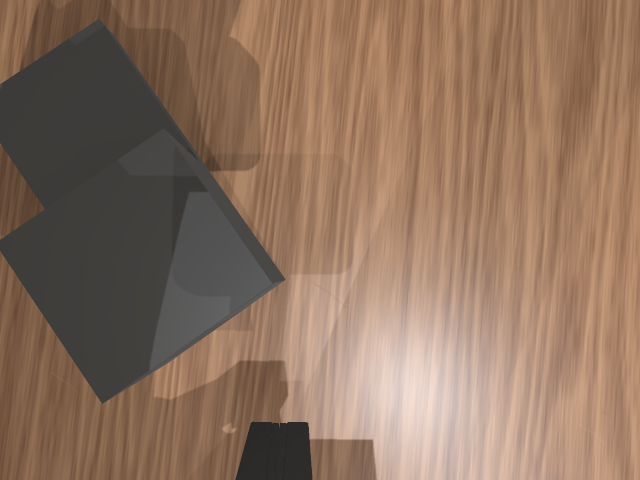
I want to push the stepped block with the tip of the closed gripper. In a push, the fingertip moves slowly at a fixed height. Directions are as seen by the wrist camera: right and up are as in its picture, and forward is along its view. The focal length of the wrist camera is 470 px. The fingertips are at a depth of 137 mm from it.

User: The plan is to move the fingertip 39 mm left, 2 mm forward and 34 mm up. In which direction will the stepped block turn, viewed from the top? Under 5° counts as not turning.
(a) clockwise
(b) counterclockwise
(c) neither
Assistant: a
